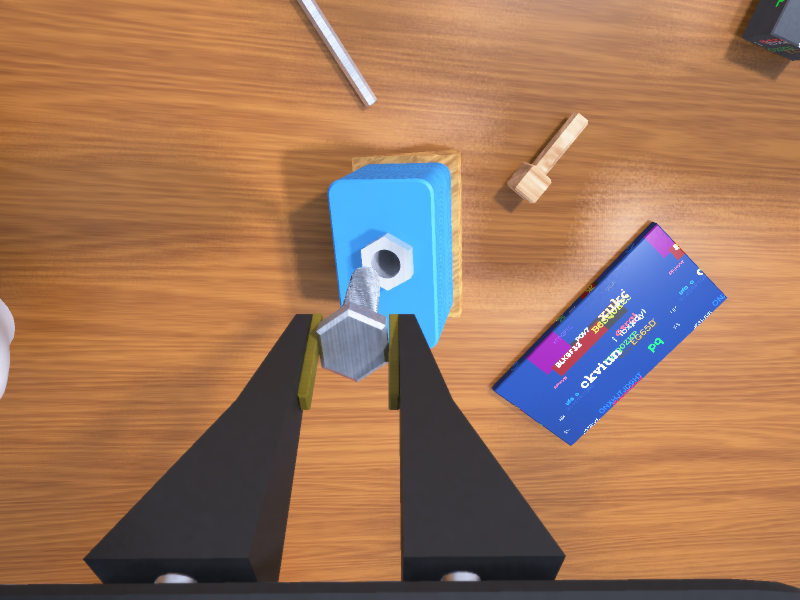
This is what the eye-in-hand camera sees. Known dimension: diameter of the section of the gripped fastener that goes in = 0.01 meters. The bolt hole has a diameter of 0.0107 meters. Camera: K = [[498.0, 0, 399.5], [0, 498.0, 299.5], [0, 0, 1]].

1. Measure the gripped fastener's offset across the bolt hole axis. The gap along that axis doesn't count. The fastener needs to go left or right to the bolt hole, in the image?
Right

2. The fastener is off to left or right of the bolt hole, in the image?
Left

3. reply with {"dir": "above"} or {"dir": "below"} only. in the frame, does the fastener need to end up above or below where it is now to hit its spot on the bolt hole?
{"dir": "above"}

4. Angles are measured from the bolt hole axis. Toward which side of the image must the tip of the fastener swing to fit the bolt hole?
Right

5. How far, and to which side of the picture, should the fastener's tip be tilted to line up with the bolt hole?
15° to the right

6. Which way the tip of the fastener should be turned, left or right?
It should be turned to the right.

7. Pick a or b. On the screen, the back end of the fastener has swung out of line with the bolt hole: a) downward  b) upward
b
